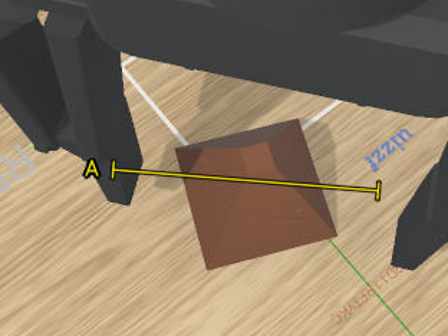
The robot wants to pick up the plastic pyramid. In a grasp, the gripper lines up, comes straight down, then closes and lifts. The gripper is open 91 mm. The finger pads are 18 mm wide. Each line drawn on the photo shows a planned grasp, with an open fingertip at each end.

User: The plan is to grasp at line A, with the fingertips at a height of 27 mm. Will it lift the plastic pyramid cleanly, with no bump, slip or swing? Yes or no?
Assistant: No
